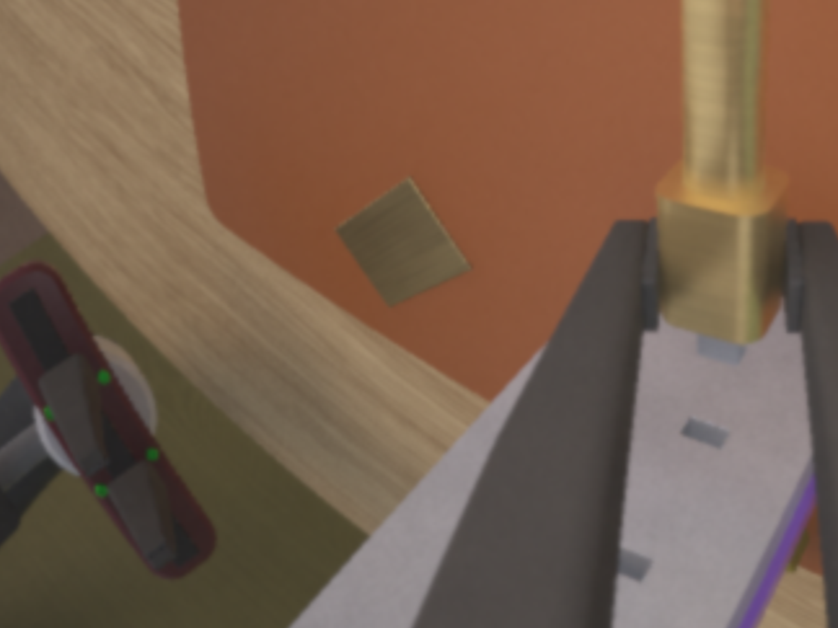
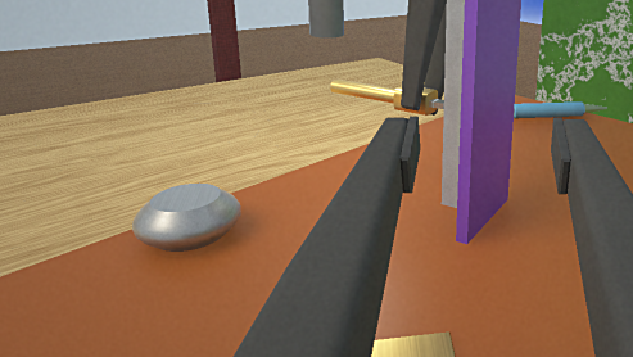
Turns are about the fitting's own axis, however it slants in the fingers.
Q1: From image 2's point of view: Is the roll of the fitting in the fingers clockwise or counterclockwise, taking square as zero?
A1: Counterclockwise
